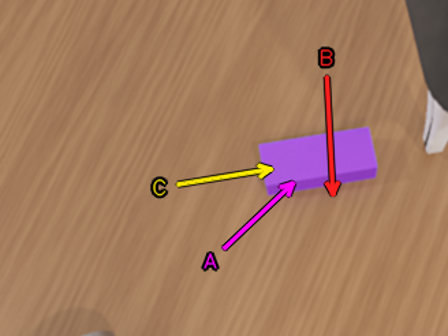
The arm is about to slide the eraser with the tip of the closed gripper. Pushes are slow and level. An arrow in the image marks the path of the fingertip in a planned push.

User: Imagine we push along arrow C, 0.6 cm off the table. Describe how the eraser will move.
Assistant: It slides along with almost no turn.
